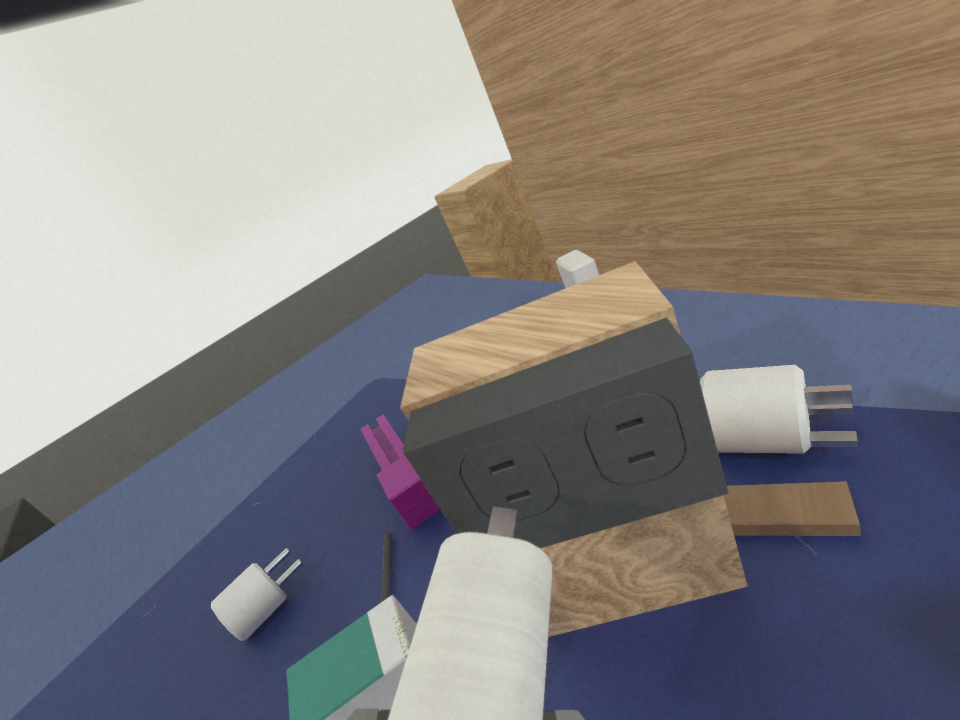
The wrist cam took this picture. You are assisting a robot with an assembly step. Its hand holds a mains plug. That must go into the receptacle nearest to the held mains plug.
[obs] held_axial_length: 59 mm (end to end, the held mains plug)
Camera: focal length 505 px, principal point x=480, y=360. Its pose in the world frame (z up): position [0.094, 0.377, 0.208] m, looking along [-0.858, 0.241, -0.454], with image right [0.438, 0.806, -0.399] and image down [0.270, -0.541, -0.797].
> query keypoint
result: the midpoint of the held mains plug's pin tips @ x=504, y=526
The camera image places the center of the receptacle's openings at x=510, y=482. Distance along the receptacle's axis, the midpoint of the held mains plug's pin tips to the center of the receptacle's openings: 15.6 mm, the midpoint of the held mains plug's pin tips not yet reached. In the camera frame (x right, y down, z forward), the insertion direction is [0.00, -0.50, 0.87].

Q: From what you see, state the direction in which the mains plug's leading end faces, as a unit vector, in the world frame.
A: [-0.79, 0.61, -0.07]
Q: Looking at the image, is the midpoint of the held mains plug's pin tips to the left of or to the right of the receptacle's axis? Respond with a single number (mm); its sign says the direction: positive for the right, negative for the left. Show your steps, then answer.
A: Leading end at x=504, y=526, receptacle at x=510, y=482
Gap along the axis ≈ 15.6 mm
Pushed straight in, it lands at x=501, y=484
Its miss has a component of 8.5 px to the left
Scale that way ≈ 3.39 px/mm
Offset = 8.5 / 3.39 = 2.5 mm
So: -2.5
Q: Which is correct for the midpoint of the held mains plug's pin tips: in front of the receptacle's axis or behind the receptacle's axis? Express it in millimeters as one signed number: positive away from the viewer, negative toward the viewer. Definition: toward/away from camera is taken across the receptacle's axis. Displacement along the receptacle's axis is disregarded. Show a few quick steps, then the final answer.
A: Leading end at x=504, y=526, receptacle at x=510, y=482
Gap along the axis ≈ 15.6 mm
Pushed straight in, it lands at x=501, y=484
Its miss has a component of 2.0 px away from the viewer
Scale that way ≈ 2.53 px/mm
Offset = 2.0 / 2.53 = 0.8 mm
So: 0.8
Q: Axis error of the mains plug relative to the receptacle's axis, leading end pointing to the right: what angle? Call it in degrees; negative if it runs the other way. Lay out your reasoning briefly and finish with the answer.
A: Leading end at x=504, y=526
30 mm back along its center line: x=485, y=632
If it were straight, that would be at x=509, y=634
The difference has a component of 24.5 px to the left
At about 4.6 px/mm, that's 24.5 / 4.6 = 5.3 mm
Its back end leans asin(5.3 / 30) = 10° that way, so its leading end points to the right
So: 10
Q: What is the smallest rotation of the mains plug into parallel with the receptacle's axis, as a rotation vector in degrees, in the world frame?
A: [2, 4, 9]
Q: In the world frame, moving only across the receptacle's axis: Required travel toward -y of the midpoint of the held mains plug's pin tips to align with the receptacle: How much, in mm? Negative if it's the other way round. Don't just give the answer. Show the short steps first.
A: Move to the right ≈ 2.5 mm, along [0.45, 0.83, -0.33]
Move away from the viewer ≈ -0.8 mm, along [-0.16, -0.29, -0.94]
y: 2.5 × 0.83 + -0.8 × -0.29 = 2.3 mm
So: -2.3
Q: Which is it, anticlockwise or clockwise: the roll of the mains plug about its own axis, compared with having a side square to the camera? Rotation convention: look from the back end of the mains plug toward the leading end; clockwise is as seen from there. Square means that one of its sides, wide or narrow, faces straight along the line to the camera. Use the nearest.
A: Anticlockwise
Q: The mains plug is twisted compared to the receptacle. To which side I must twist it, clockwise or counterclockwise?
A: Counterclockwise
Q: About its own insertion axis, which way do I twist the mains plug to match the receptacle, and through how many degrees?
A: Counterclockwise, through 24 degrees.
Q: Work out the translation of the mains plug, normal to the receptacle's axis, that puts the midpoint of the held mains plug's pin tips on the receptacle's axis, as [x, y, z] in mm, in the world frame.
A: [1.3, 2.3, -0.1]
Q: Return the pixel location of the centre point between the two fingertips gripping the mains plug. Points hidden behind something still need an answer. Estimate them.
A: x=467, y=717
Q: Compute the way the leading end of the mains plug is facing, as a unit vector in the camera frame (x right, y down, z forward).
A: [0.18, -0.49, 0.85]
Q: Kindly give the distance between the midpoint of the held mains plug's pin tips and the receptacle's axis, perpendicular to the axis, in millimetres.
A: 2.6 mm
